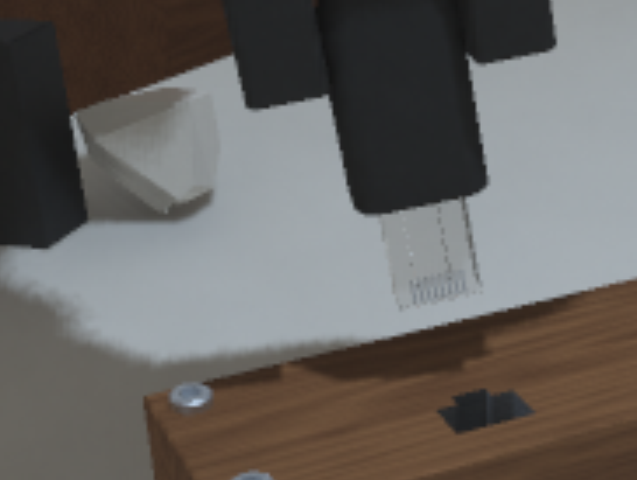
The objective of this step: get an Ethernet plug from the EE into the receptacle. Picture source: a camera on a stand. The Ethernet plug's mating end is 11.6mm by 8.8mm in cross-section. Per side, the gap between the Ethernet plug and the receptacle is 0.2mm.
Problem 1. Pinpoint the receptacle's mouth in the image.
(485, 411)

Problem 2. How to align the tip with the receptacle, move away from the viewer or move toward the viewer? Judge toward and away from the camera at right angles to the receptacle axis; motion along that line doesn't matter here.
Toward

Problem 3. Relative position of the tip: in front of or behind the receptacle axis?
Behind

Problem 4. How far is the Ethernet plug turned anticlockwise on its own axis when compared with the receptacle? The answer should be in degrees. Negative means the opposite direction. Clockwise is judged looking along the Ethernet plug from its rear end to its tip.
-16

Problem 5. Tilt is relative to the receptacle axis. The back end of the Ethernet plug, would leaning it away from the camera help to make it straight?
No

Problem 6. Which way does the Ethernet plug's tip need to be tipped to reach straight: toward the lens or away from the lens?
Away from the lens, by 7°.

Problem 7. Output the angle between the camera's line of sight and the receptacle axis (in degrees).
59°

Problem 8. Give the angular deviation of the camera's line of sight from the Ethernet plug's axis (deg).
69°

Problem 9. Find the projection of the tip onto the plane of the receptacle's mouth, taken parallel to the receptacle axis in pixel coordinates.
(440, 370)

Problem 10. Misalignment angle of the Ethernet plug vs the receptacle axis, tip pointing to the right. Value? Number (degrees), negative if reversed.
8

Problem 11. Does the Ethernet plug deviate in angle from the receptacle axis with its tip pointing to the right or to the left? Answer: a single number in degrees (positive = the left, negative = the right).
-8

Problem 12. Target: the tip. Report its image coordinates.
(437, 293)

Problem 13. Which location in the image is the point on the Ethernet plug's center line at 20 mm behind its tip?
(411, 155)

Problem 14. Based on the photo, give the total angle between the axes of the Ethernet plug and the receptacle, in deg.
11°
